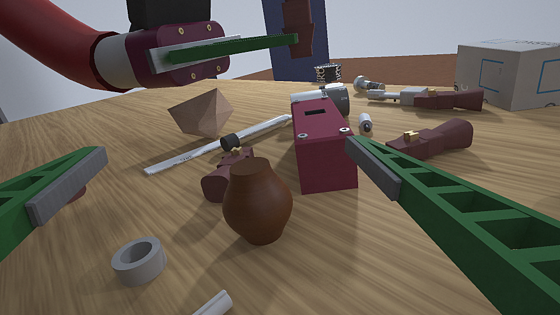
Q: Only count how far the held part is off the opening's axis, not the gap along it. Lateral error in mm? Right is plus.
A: -4.8 mm
